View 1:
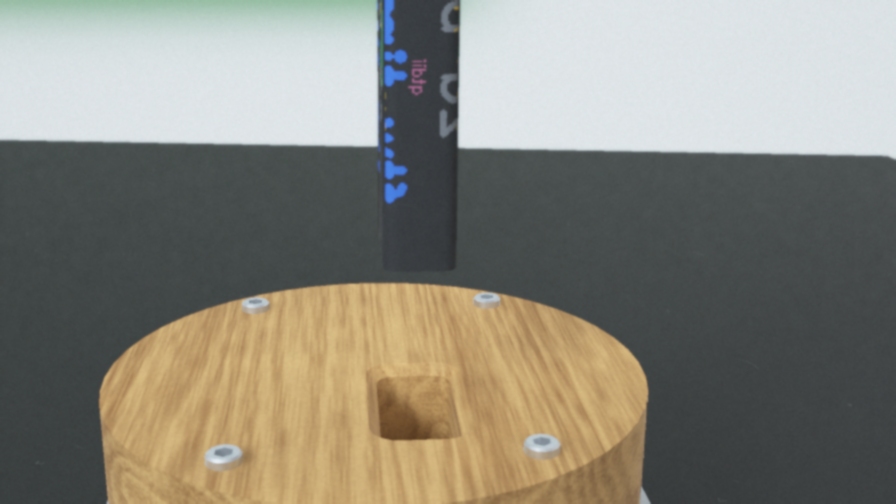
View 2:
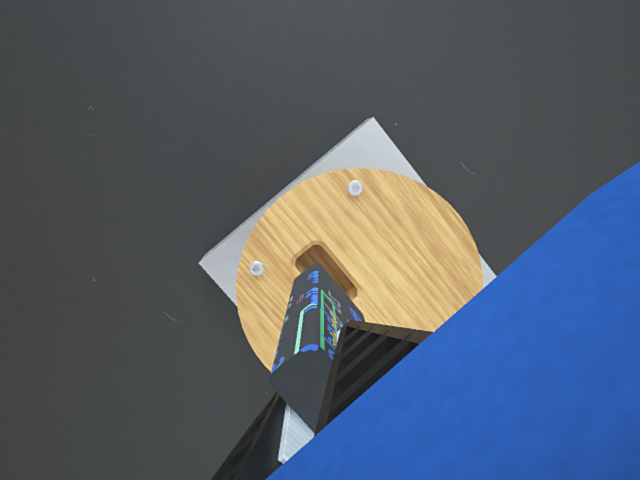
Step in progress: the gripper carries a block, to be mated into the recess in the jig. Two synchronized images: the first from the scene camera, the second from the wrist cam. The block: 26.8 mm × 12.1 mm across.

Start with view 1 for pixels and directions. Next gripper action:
It's lined up and straight, so push it straight in.
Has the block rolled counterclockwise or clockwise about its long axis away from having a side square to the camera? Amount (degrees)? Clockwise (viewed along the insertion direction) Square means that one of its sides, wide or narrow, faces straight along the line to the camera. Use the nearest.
4° counterclockwise
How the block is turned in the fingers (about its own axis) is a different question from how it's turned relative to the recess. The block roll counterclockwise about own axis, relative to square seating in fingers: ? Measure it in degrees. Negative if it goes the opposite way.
-5
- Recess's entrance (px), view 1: [417, 398]
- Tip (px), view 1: [415, 247]
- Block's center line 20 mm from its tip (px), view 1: [415, 133]
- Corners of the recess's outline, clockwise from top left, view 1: [375, 367], [448, 365], [464, 433], [381, 435]
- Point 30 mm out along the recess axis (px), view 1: [417, 239]
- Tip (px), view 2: [328, 300]
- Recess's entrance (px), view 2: [326, 279]
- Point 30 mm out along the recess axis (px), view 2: [327, 302]
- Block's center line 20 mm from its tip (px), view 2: [330, 320]
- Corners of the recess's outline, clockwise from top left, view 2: [291, 263], [317, 241], [361, 294], [335, 315]
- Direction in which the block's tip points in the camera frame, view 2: [0.00, -0.17, 0.99]
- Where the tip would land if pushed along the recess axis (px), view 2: [327, 278]
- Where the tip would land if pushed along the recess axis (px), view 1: [414, 398]
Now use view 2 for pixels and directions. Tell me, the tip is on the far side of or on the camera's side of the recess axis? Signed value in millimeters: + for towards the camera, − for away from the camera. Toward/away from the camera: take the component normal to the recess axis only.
0
